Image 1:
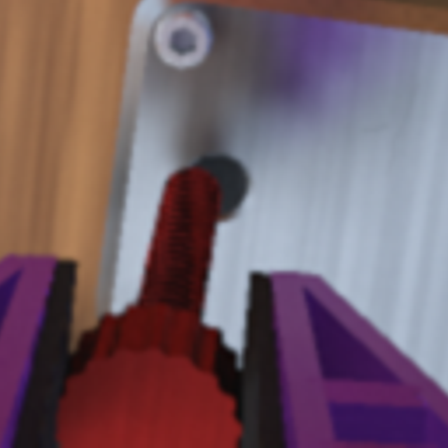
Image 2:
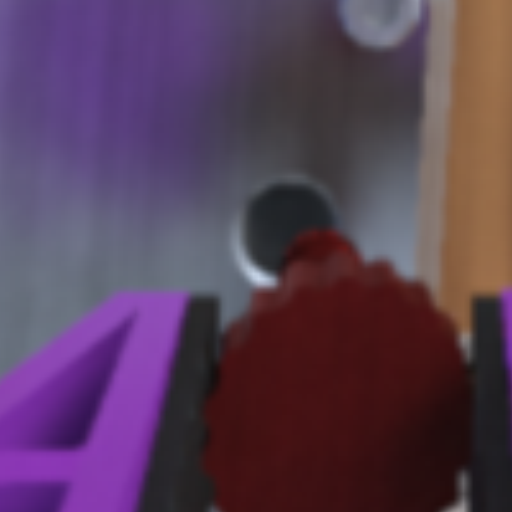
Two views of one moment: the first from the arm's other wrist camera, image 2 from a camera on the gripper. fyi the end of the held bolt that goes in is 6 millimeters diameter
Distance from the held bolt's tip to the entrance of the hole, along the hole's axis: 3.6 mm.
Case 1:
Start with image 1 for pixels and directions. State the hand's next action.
Tilt the held bolt's back end 6° towards the camera, pivoting on its tip. Shift the held bolt 2.3 mm right and 1.4 mm away from the camera. Then guide it straight in.
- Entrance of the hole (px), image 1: (216,187)
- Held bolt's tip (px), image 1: (192,192)
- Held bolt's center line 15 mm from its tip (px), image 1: (170,305)
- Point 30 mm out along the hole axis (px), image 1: (191,405)
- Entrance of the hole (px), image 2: (288,233)
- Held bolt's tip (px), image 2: (320,275)
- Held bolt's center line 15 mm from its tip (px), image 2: (331,348)
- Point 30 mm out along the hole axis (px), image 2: (280,446)
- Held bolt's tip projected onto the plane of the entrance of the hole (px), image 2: (320,254)
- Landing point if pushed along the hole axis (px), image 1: (195,172)

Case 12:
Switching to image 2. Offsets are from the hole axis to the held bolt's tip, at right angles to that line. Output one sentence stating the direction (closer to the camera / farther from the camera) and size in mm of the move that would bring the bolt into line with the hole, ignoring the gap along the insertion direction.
Move it 1.5 mm closer to the camera.

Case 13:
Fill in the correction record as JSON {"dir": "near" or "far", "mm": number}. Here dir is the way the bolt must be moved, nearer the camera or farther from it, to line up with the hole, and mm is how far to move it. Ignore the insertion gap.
{"dir": "near", "mm": 1.5}
